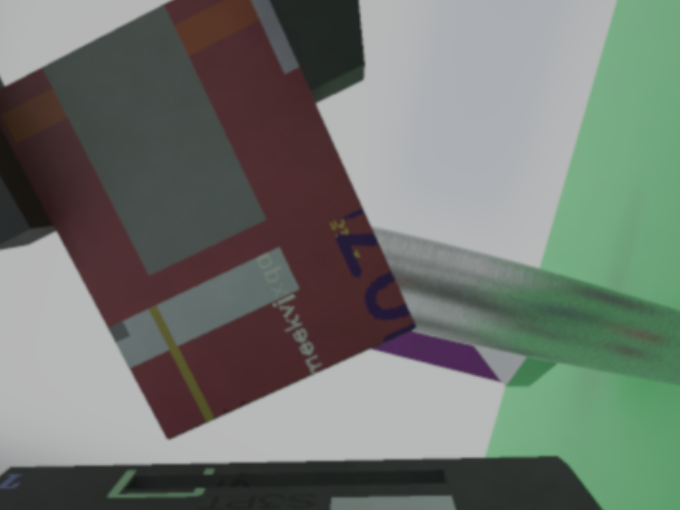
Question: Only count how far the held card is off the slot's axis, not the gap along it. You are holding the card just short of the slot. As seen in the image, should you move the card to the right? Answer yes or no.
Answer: No
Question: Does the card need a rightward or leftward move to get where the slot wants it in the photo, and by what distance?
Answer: Leftward, 0.6 mm
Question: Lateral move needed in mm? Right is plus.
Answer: -0.6 mm
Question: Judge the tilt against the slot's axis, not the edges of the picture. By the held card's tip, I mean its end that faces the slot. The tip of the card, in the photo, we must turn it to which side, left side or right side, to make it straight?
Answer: left
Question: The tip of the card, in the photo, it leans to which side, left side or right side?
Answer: right
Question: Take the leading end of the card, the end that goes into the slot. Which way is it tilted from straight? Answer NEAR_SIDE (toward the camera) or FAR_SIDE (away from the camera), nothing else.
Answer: NEAR_SIDE
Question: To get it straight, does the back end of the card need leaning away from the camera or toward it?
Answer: Toward the camera
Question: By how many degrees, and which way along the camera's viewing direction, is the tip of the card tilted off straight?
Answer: 2° toward the camera
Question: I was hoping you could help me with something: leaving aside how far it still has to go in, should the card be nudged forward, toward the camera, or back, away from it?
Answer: forward
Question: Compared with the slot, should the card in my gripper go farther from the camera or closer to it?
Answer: It should go closer to the camera.
